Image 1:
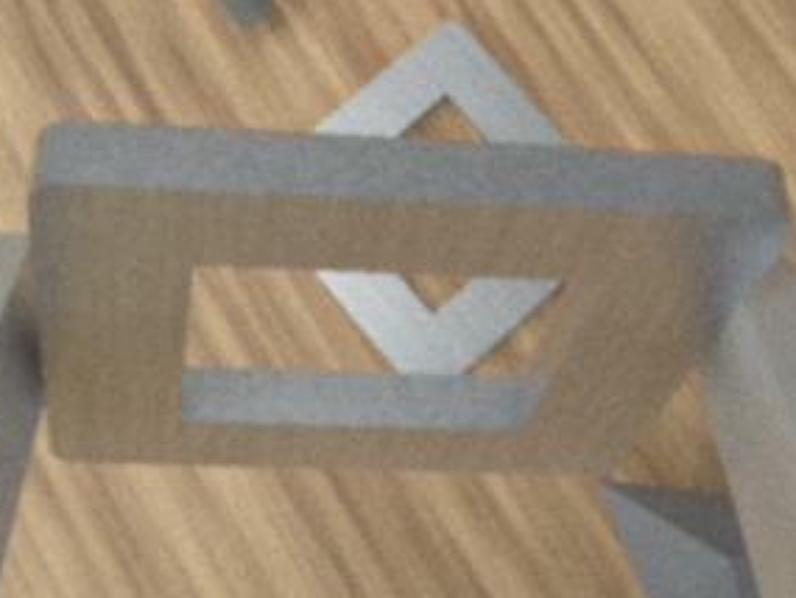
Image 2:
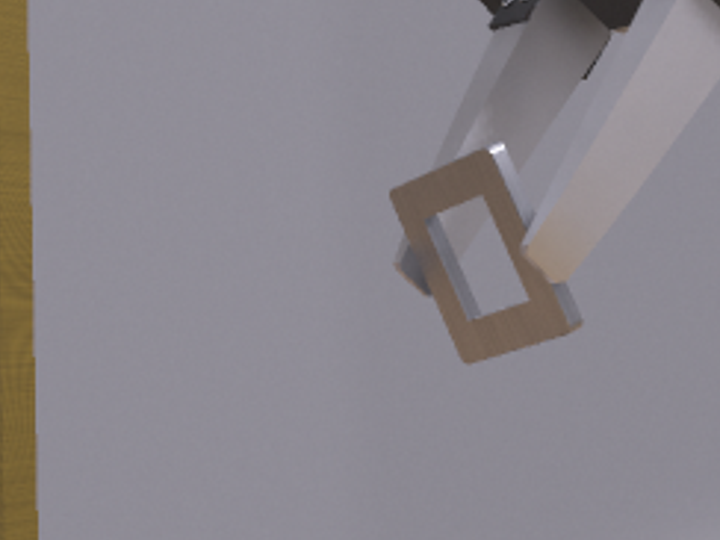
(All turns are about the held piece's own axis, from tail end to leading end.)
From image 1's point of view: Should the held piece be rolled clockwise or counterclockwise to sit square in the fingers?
Counterclockwise

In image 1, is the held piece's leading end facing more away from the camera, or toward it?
Away

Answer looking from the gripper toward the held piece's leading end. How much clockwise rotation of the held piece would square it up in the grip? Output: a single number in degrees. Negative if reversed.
-8

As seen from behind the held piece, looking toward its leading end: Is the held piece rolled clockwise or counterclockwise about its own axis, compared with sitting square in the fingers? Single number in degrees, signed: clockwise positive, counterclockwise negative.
+8

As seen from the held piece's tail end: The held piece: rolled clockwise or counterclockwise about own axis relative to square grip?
Clockwise

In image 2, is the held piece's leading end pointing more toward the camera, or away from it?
Toward
